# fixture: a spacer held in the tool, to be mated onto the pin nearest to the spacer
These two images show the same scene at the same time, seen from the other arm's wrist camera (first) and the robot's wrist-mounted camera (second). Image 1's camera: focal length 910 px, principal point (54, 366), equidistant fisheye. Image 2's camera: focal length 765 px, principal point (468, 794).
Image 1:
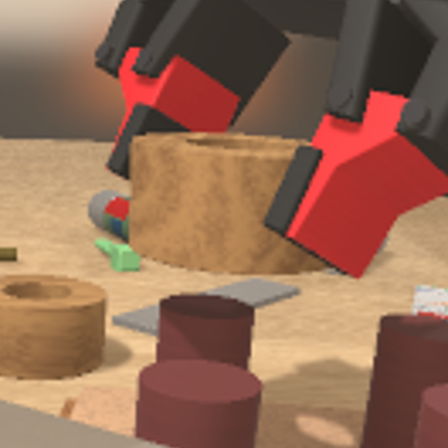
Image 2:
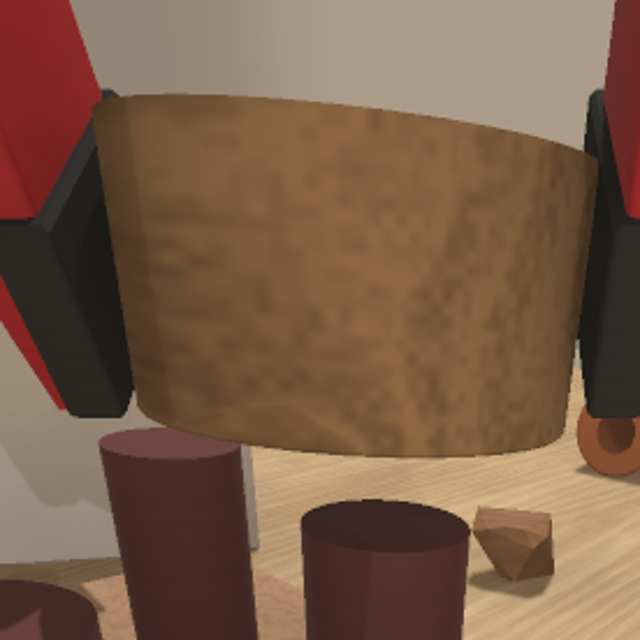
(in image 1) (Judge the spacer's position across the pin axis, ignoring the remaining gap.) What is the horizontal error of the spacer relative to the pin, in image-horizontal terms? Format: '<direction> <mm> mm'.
right 4 mm

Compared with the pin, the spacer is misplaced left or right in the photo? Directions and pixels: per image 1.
Right

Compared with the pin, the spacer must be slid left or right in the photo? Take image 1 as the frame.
Left
